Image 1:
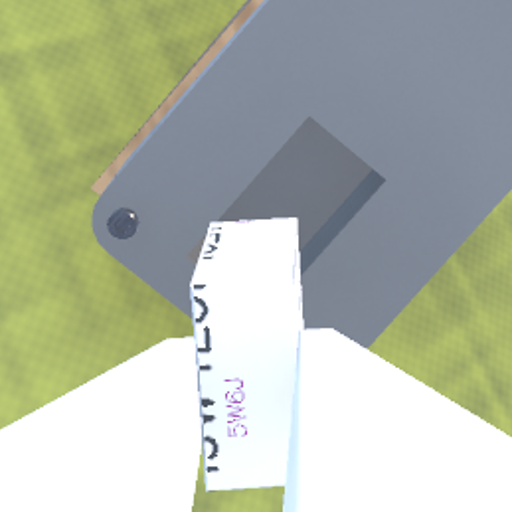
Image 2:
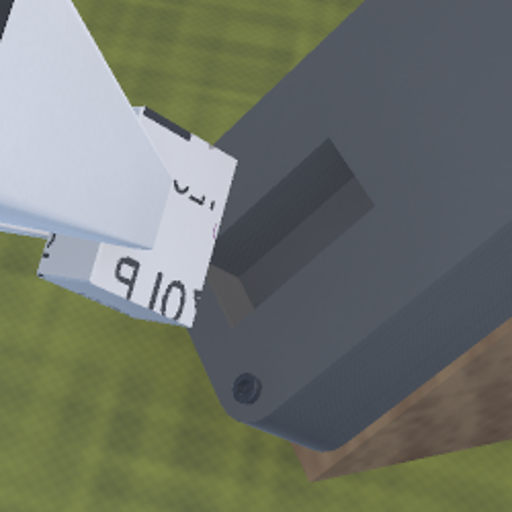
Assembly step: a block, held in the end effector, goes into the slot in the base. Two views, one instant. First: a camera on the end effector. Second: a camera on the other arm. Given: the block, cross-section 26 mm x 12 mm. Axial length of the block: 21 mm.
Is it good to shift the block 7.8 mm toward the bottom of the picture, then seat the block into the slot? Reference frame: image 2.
No. That move goes the wrong way. Turn the block 44 degrees clockwise, as seen from its back end. Move the block 7.8 mm toward the top of the picture. Then guide it straight in.
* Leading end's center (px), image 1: (259, 307)
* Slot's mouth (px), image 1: (285, 218)
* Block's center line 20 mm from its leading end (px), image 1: (249, 382)
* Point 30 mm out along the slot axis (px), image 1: (277, 302)
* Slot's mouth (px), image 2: (280, 233)
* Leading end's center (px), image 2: (186, 240)
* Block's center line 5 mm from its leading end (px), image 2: (164, 229)
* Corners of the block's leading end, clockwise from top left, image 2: (181, 160), (238, 161), (192, 328), (135, 318)
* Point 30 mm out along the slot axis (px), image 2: (153, 163)
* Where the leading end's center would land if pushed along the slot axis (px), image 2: (251, 273)
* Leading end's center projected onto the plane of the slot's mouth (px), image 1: (266, 262)
